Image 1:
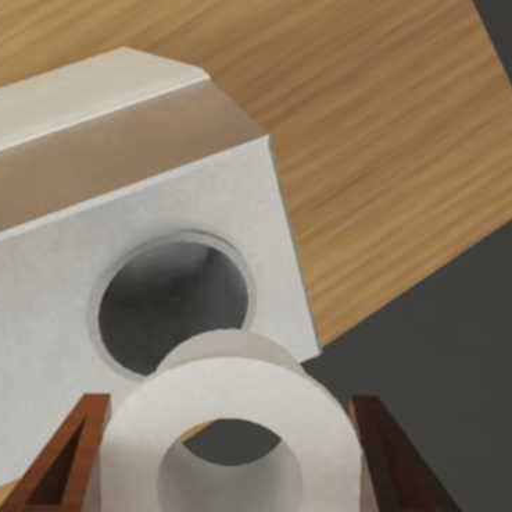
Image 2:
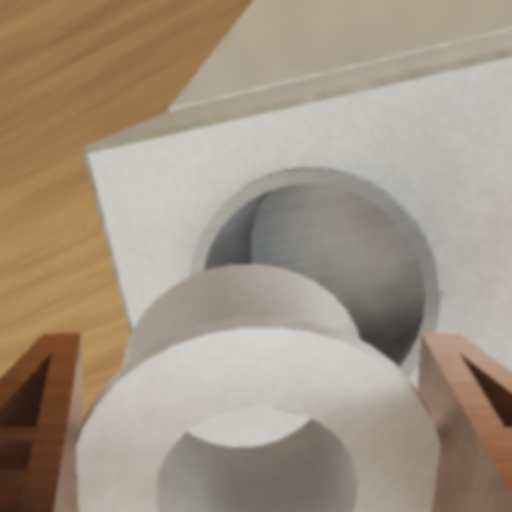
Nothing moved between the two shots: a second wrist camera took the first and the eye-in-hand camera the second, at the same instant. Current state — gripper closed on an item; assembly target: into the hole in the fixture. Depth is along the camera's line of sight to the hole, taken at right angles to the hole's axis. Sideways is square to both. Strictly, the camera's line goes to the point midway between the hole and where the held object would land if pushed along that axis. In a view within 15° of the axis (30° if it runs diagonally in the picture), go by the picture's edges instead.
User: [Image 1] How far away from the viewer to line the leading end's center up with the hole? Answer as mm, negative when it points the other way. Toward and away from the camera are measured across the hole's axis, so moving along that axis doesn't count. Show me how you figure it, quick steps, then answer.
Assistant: Image 1: leading end at (230, 409), hole at (174, 311)
Image 2: leading end at (243, 373), hole at (310, 296)
Let g be the gap along the axis, d the offset away from image 1's camera, and s the offset to the right in image 1
s ≈ 1.1 mm
In image 1 it looks 16.4 mm out along the axis: 0.55 g + 0.83 d - 0.01 s = 16.4
In image 2 it looks 10.4 mm out along the axis: 0.31 g - 0.52 d + 0.8 s = 10.4
Solving: g = 30.3 mm, d = -0.3 mm
=> 0.3
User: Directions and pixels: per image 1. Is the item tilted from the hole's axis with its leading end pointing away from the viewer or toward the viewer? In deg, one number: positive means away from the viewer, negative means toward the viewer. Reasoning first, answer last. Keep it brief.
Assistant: Leading end at (230, 409)
20 mm back along its center line: (229, 481)
If it were straight, that would be at (277, 505)
The difference has a component of 35.4 px toward the viewer
At about 5.86 px/mm, that's 35.4 / 5.86 = 6.0 mm
Its rear end leans asin(6.0 / 20) = 17° that way, so its leading end points away from the viewer
=> 17
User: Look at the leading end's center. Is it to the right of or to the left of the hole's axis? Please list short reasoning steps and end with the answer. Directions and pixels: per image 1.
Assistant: Leading end at (230, 409), hole at (174, 311)
Gap along the axis ≈ 30.0 mm
Pushed straight in, it lands at (179, 307)
Its miss has a component of 5.9 px to the right
Scale that way ≈ 5.61 px/mm
Offset = 5.9 / 5.61 = 1.1 mm
=> Right
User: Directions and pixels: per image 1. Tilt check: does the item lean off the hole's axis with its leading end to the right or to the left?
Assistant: Right
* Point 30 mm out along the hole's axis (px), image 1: (224, 413)
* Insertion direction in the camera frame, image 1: [-0.28, -0.36, 0.89]
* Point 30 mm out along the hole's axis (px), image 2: (251, 368)
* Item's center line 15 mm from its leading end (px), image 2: (252, 454)
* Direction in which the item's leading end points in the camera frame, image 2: [0.00, -0.52, 0.86]
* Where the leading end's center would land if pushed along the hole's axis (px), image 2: (303, 300)
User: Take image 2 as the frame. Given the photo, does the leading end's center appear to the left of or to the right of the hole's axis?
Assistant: Left
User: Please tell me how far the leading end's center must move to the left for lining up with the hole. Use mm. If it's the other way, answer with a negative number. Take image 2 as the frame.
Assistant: -0.9
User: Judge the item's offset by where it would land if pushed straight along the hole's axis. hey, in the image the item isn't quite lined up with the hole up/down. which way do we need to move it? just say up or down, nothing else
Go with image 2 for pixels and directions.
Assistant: up
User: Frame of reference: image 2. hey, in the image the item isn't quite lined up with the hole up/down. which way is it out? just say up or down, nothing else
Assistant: down
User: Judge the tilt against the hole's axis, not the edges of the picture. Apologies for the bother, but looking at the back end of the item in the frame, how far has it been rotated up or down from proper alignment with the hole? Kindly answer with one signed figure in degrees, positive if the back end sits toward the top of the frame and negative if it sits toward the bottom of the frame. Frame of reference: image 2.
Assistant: -12°
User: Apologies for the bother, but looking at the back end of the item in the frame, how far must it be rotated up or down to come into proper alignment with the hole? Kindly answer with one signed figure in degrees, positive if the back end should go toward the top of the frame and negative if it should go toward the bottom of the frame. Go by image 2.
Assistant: +12°
